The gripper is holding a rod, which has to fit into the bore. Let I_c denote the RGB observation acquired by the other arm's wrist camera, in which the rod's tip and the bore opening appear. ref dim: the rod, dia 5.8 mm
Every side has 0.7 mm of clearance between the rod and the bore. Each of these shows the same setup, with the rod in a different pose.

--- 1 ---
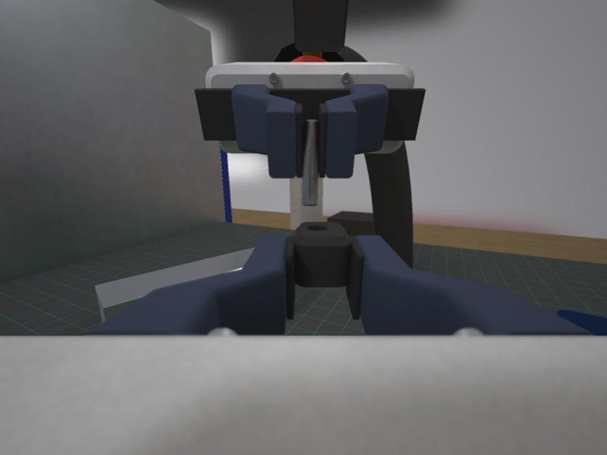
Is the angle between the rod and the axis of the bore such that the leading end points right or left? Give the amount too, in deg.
1.4° left
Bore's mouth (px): [317, 227]

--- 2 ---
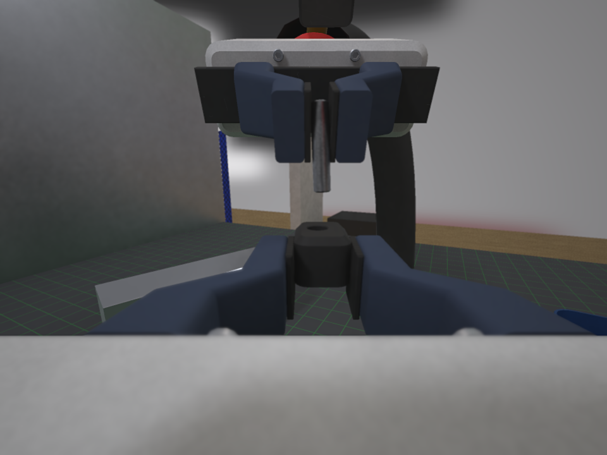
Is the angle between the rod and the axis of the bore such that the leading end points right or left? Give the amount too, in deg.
2.7° right
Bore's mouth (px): [317, 227]
